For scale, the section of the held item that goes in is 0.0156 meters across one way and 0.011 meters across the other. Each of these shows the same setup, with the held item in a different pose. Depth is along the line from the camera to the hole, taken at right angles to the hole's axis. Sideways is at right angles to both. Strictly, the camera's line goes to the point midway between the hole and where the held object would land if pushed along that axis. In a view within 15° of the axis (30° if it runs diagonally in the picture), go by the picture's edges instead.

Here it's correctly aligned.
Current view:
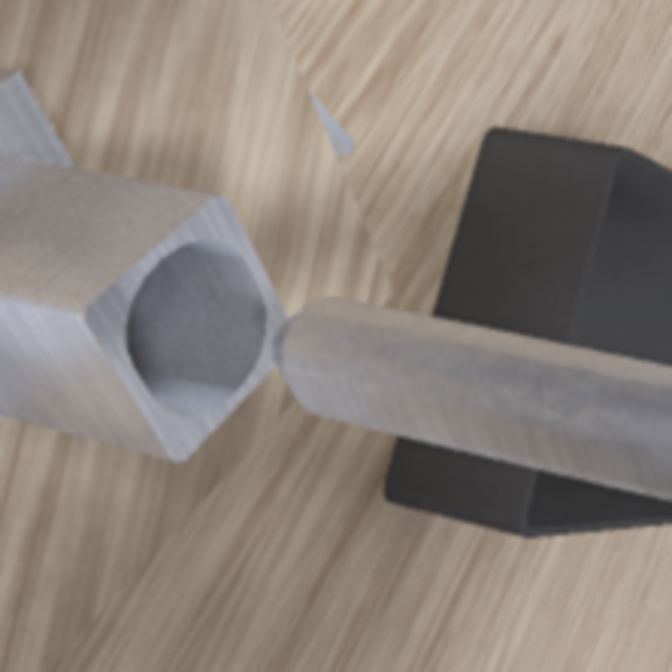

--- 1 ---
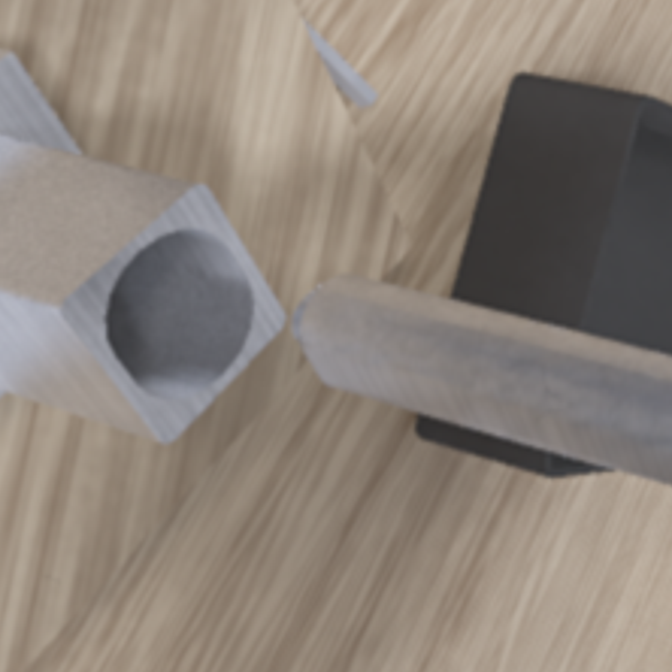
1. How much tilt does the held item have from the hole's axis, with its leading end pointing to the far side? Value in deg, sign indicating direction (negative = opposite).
0
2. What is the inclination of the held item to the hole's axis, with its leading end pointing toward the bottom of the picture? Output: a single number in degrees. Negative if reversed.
0
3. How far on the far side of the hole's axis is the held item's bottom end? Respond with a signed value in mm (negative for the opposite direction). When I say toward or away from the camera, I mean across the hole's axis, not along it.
2
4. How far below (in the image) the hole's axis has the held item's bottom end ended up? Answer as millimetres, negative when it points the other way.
-3
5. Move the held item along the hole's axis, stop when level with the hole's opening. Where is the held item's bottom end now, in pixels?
(205, 292)

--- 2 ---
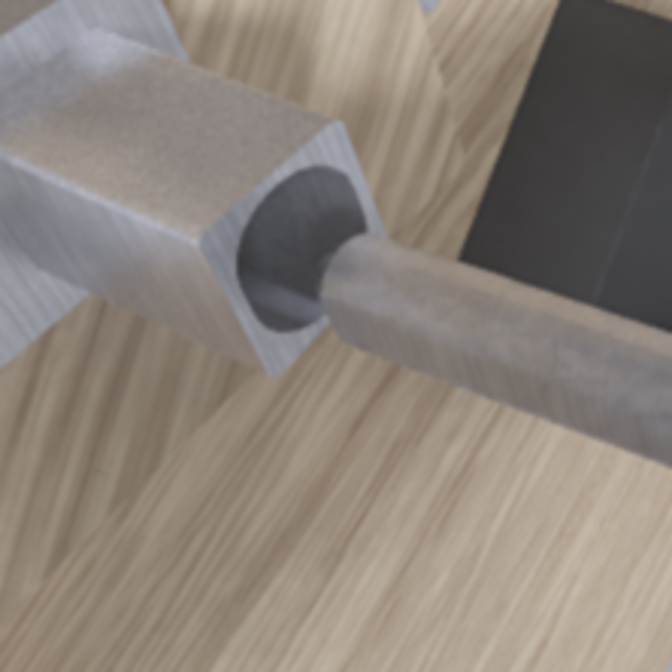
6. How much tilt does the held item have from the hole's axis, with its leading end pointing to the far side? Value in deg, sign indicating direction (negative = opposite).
6
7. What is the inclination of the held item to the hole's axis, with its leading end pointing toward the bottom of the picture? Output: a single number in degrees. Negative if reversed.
3
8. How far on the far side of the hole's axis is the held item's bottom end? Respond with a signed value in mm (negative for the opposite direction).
4
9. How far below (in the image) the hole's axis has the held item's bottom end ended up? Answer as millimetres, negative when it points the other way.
2
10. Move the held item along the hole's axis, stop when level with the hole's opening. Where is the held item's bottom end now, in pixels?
(319, 273)

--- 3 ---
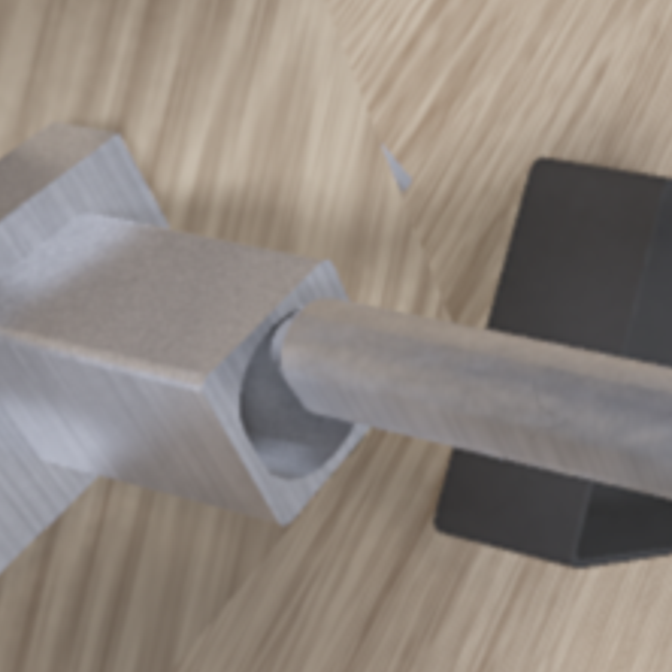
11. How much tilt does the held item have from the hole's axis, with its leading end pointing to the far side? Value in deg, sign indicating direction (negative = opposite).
0
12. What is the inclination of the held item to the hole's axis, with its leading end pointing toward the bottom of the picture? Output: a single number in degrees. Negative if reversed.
0
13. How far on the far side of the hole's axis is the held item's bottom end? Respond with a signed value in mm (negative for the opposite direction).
-7
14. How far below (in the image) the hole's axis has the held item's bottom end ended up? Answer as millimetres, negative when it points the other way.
-5
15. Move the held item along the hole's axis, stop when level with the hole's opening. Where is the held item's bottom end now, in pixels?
(281, 346)

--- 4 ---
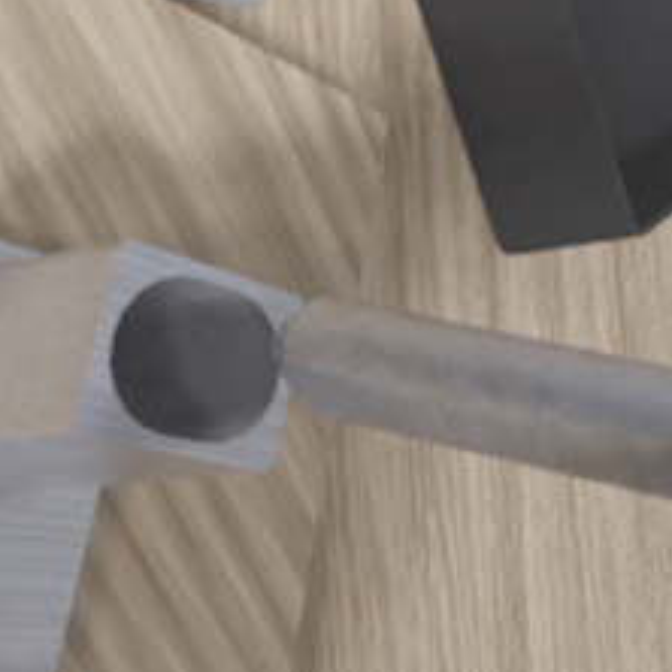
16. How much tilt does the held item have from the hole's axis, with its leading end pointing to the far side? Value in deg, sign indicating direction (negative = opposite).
-3
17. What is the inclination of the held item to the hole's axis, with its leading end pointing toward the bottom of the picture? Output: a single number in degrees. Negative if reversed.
-17
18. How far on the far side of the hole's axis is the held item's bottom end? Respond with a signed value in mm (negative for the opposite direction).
6
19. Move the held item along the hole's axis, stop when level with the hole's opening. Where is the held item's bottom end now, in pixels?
(246, 356)

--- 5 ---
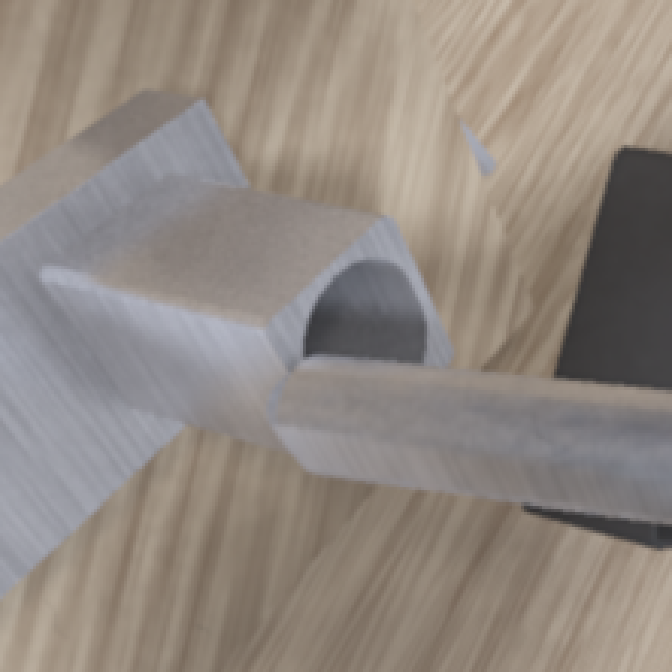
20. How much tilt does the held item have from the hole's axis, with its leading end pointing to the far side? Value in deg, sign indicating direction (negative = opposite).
-3
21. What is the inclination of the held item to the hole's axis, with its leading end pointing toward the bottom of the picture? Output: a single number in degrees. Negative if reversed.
7
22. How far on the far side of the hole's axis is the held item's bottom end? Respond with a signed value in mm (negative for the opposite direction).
-9
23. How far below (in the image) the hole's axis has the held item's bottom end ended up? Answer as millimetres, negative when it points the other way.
10
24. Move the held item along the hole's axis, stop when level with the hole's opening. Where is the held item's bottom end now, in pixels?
(285, 409)

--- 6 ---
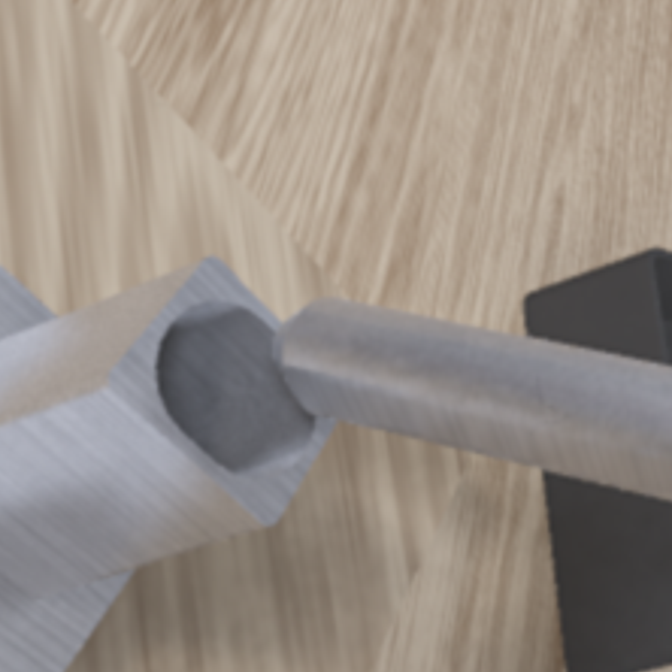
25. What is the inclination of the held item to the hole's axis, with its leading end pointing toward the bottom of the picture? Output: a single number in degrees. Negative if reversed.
-27
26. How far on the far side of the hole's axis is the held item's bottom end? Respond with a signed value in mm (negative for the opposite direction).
2
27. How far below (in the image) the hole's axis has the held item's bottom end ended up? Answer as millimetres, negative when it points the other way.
-2
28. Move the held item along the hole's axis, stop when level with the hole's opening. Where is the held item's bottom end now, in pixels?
(250, 366)

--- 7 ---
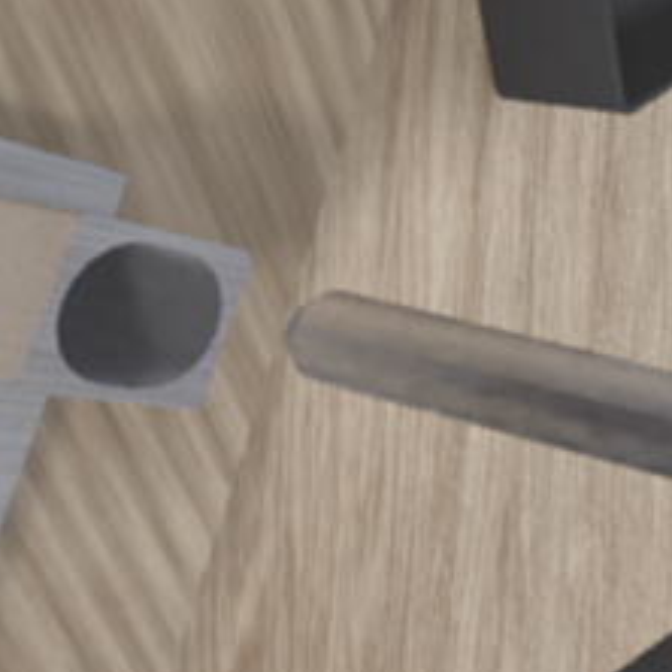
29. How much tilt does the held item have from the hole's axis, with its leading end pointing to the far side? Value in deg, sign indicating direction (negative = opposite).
-3
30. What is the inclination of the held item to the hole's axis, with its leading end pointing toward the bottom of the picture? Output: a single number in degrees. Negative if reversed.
-2
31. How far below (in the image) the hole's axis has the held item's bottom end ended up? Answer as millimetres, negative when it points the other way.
-2
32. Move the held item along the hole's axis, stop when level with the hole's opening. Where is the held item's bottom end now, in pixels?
(150, 297)
